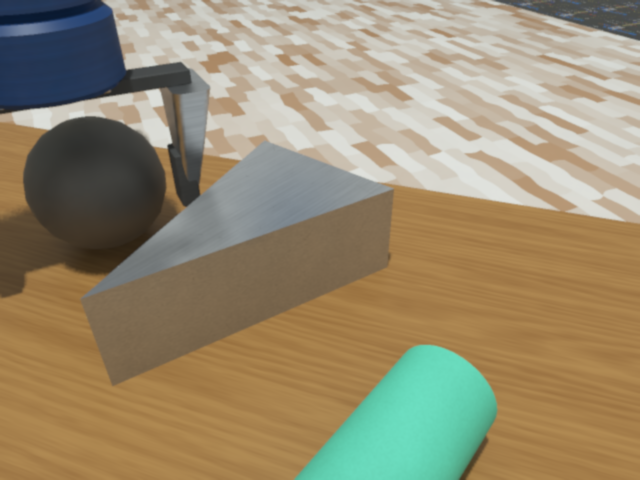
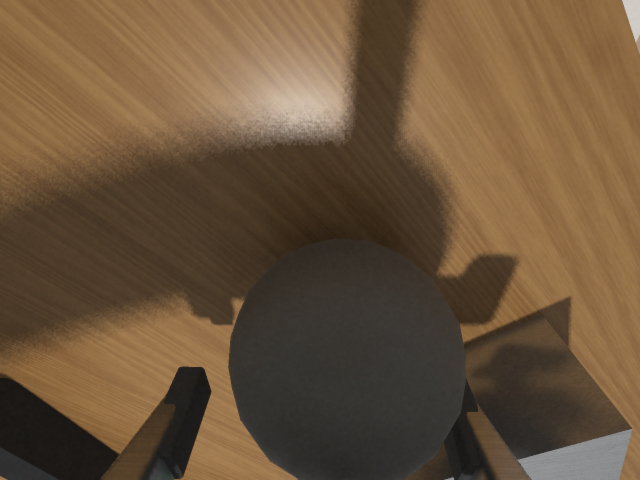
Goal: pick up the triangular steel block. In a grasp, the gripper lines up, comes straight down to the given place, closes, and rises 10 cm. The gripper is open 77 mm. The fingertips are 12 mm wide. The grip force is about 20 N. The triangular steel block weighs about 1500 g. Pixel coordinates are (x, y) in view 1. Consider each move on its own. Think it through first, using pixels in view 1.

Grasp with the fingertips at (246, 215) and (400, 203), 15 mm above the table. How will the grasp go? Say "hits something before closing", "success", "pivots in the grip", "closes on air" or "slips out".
Way in: a finger hits the triangular steel block at (225, 174).
Answer: hits something before closing

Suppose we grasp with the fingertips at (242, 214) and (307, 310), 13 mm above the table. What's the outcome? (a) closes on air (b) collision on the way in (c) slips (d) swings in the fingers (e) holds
Way in: a finger hits the triangular steel block at (241, 161).
Answer: b
